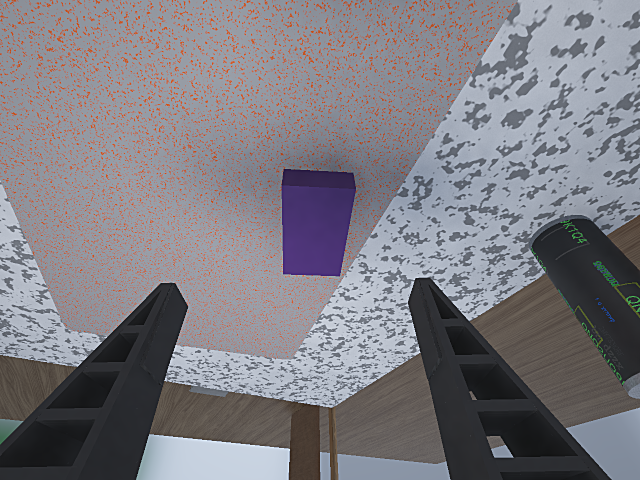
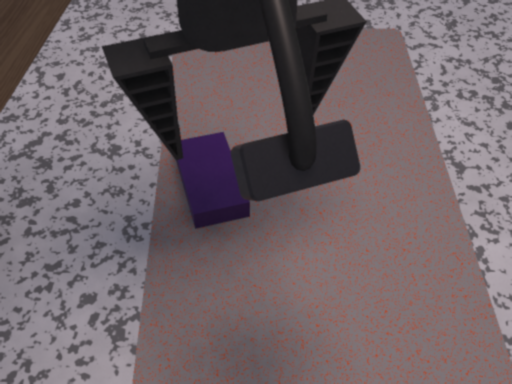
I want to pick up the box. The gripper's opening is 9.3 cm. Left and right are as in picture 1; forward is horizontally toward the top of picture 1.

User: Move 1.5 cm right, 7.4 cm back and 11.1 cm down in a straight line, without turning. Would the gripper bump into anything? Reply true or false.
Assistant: false
